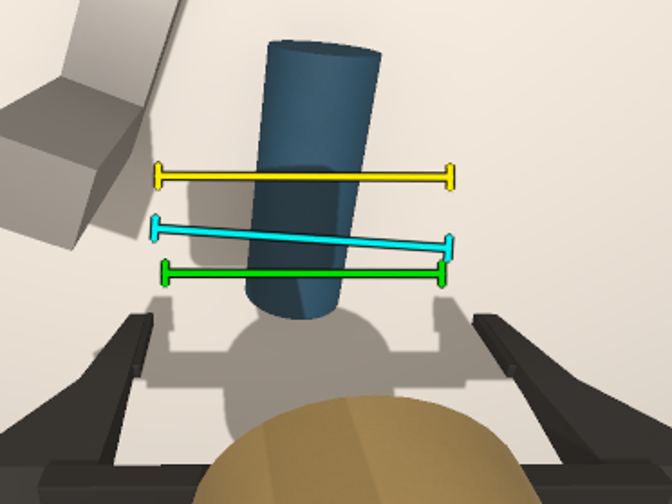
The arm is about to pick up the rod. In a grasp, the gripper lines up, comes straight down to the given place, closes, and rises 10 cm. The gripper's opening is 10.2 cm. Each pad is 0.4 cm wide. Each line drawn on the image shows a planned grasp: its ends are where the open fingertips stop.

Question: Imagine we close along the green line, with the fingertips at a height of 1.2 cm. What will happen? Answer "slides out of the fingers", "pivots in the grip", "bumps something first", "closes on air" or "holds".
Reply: holds
